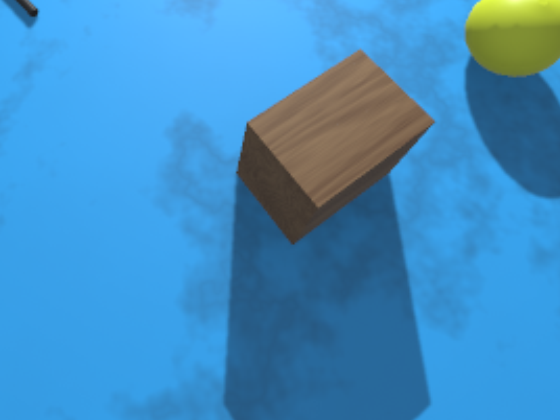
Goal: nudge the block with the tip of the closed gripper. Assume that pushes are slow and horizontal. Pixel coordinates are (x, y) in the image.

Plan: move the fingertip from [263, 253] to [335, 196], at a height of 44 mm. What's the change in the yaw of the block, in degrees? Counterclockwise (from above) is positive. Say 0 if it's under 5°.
18
